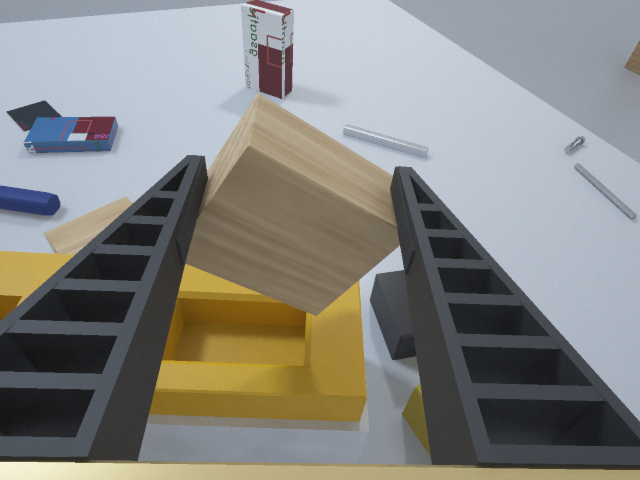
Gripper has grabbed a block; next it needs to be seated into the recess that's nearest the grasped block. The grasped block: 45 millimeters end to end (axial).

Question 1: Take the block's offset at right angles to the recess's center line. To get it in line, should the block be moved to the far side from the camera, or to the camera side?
To the camera side, 3.9 mm.
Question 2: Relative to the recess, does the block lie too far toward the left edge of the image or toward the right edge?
It lies too far toward the right edge.
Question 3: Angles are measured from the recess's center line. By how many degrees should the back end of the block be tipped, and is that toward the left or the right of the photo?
31°, toward the left.
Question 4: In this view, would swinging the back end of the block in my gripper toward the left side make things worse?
No
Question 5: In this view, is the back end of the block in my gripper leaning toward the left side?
No
